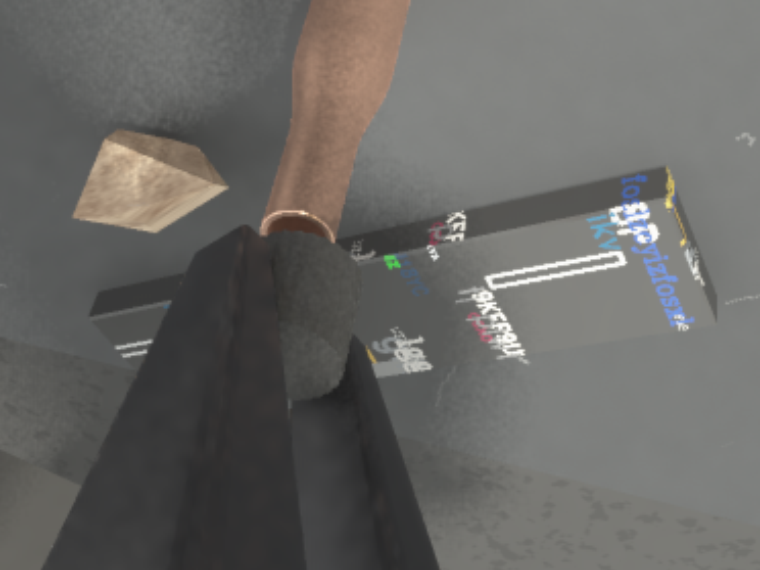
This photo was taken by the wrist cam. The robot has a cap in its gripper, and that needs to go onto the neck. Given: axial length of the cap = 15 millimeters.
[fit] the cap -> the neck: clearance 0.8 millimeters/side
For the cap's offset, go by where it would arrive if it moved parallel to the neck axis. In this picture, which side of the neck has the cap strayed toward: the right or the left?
It has strayed toward the right.

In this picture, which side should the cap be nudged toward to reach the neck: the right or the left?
It should be nudged toward the left.
